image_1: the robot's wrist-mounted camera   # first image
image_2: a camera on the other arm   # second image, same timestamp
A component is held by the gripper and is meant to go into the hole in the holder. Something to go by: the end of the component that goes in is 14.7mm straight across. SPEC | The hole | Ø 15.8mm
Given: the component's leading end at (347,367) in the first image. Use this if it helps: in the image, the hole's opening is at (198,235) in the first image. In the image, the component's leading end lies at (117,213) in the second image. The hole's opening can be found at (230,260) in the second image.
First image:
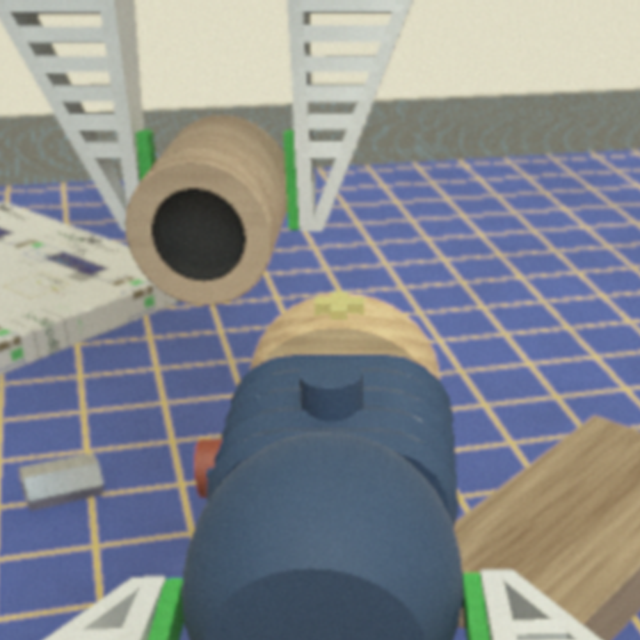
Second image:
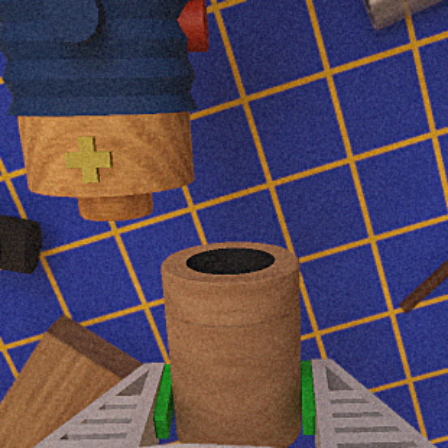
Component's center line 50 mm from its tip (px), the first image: (330,525)
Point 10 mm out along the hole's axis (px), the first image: (188,254)
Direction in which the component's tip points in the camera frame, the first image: [-0.01, -0.57, 0.82]
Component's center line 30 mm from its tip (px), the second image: (98,54)
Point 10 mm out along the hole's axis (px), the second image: (227,204)
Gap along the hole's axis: 3.5 mm
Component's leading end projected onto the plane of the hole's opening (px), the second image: (119,230)
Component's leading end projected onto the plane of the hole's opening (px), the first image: (348,359)

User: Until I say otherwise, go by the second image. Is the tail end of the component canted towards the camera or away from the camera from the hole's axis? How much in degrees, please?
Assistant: Away, 2 degrees

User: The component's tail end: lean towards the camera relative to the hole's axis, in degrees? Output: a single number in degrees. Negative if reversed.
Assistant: -2

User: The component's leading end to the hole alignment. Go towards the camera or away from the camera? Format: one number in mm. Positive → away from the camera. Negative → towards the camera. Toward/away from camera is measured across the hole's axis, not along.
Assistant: -25.7

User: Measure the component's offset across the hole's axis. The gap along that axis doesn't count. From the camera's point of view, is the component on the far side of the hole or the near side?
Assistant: The far side

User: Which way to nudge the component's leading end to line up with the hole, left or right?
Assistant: Right

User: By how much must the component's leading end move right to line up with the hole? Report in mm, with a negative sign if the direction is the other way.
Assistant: 20.4

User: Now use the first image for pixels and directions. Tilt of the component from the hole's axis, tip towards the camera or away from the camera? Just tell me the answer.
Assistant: Towards

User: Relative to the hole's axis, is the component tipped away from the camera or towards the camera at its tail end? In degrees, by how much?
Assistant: Away, 2 degrees
